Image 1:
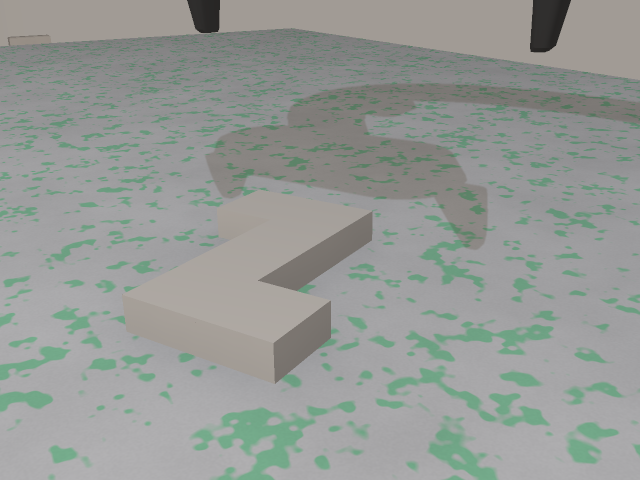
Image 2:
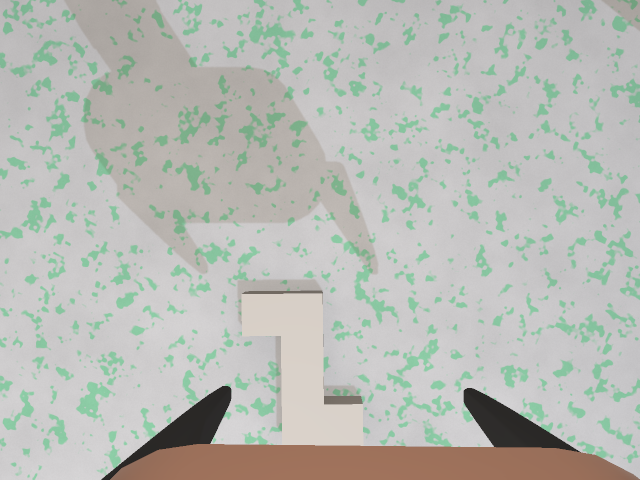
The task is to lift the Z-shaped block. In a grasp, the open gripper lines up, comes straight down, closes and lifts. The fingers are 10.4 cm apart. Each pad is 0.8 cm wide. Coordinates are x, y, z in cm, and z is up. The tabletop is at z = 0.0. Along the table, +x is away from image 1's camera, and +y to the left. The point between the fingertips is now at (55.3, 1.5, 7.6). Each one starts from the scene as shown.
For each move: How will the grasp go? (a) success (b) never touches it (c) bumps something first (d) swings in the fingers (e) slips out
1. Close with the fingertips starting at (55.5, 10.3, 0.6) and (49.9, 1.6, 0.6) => a
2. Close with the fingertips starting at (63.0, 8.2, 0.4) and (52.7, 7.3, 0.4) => c
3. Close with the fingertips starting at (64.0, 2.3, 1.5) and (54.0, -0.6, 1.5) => b
